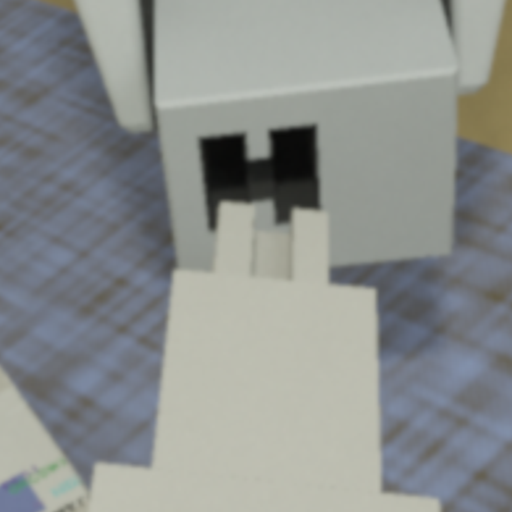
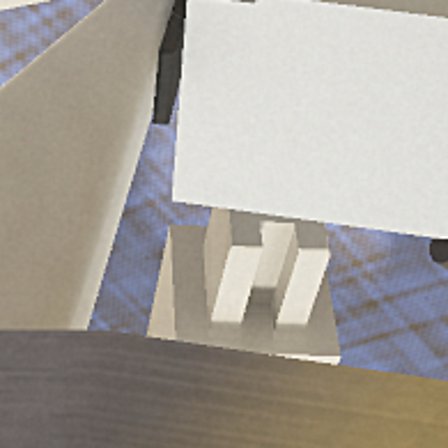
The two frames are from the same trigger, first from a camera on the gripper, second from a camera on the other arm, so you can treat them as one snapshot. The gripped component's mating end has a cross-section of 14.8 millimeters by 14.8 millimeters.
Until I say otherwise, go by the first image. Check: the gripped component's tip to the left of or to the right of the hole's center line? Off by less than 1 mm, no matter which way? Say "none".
none
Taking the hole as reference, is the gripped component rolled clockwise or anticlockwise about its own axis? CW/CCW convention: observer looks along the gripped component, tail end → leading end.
clockwise
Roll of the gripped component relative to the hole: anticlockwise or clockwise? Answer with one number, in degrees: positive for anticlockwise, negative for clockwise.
-11
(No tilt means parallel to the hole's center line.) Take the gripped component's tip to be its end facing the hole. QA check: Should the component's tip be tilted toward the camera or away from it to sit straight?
The tip should be tilted 2° away from the camera.
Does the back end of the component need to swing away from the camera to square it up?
No
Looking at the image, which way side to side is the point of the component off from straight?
Right
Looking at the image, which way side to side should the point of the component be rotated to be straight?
Left
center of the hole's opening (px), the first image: [261, 179]
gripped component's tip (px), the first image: [267, 246]
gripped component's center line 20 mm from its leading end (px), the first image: [263, 345]
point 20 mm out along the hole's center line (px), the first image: [268, 264]
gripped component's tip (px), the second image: [275, 208]
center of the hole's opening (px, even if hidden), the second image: [284, 138]
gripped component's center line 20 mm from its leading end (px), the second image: [252, 288]
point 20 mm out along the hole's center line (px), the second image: [271, 232]
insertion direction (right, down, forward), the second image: [0.06, -0.82, -0.58]
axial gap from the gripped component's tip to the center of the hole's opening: 15.2 mm
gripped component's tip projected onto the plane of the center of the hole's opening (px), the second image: [286, 135]
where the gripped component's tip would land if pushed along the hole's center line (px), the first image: [262, 183]
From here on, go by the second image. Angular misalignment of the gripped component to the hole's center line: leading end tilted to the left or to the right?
right
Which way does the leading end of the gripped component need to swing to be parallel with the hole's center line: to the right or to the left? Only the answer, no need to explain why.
left
